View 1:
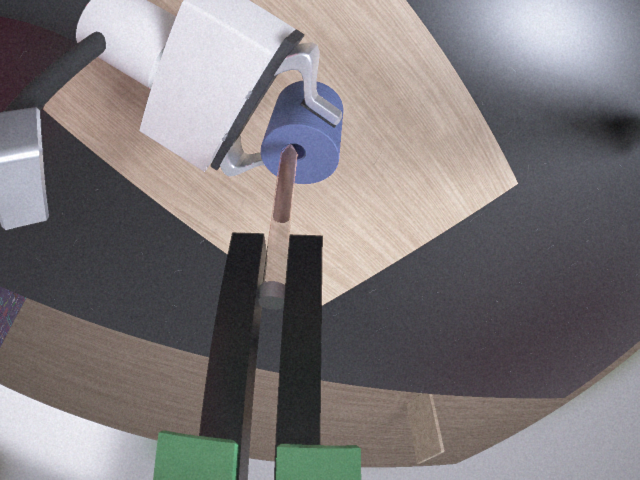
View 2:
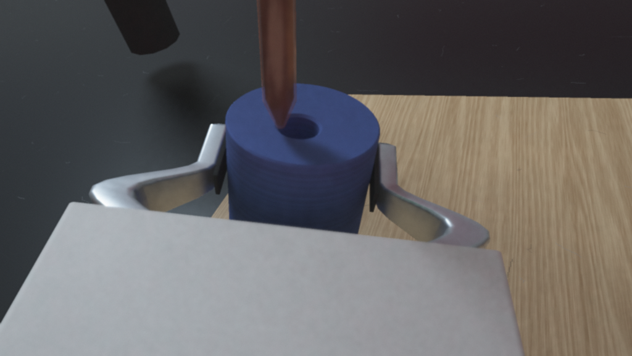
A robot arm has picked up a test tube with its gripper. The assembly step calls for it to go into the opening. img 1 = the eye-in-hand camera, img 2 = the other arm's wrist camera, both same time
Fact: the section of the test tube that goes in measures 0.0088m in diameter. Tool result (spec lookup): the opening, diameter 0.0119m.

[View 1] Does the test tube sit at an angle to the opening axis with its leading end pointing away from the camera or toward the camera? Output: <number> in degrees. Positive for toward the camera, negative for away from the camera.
-3.5

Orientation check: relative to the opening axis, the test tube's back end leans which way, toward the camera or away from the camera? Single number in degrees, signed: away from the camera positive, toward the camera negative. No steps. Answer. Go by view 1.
-3.5

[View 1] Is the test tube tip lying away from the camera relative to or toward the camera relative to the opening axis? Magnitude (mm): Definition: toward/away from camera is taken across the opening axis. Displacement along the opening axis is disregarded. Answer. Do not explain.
toward, 5.9 mm

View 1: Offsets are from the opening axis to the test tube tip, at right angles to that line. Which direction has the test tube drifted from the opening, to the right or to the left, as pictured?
It has drifted to the left.

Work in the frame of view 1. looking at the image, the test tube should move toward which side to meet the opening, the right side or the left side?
the right side
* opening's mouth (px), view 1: [294, 152]
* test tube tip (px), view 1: [290, 145]
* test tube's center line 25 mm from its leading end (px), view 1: [286, 176]
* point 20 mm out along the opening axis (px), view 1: [288, 177]
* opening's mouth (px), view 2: [298, 125]
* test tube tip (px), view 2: [280, 126]
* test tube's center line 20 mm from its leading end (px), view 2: [278, 55]
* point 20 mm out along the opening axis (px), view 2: [304, 58]
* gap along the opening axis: 2.0 mm
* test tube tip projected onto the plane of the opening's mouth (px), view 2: [280, 133]
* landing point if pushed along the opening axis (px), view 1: [290, 143]
